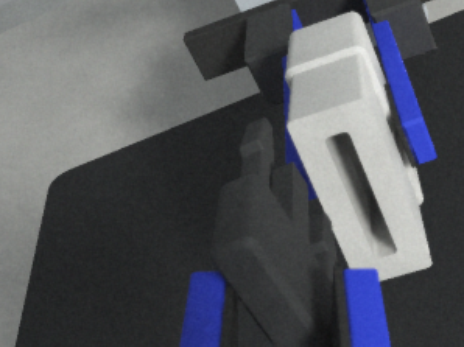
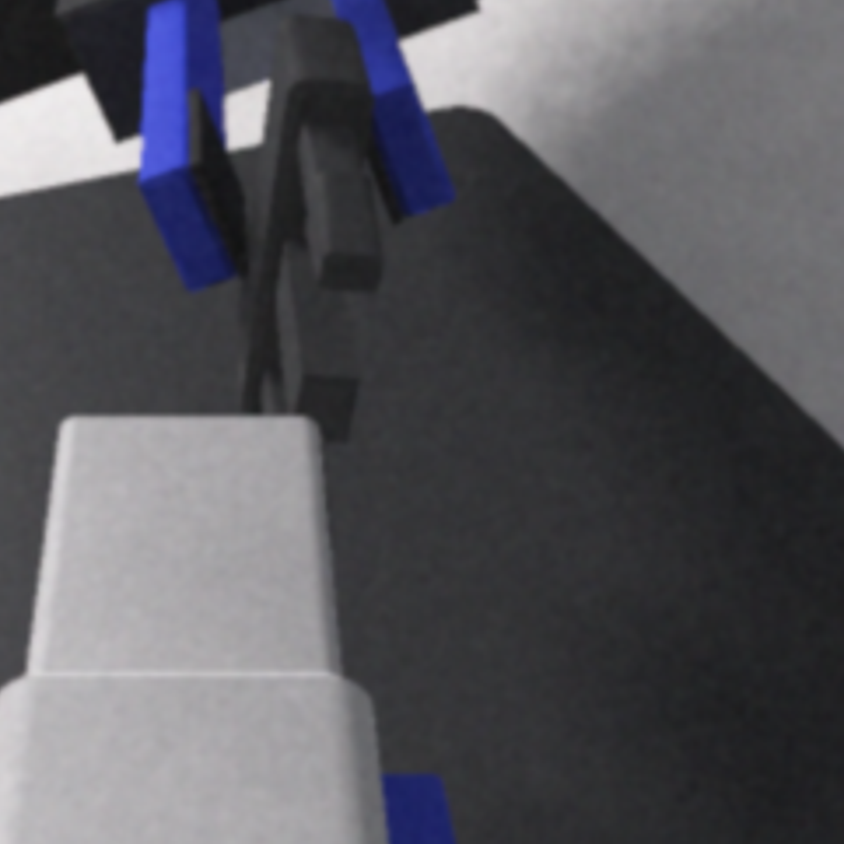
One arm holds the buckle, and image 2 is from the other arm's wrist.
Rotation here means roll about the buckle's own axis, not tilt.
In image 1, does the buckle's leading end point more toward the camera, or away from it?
Away
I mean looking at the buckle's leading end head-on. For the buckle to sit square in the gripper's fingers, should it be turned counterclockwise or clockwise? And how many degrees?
Counterclockwise, 27.5 degrees
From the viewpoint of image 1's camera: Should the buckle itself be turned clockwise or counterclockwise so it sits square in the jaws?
Clockwise
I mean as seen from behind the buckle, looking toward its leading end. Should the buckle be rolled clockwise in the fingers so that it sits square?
Yes
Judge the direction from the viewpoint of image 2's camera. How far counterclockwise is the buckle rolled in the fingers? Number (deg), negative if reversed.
-27.5
